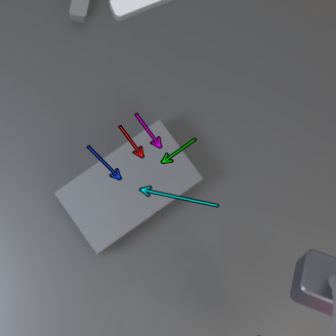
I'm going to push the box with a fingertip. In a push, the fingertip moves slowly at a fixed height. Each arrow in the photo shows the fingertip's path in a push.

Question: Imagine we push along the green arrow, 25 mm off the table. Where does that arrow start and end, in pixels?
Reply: From (194, 139) to (162, 162)

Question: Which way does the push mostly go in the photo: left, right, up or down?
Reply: left

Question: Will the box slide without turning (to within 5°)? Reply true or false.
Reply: true
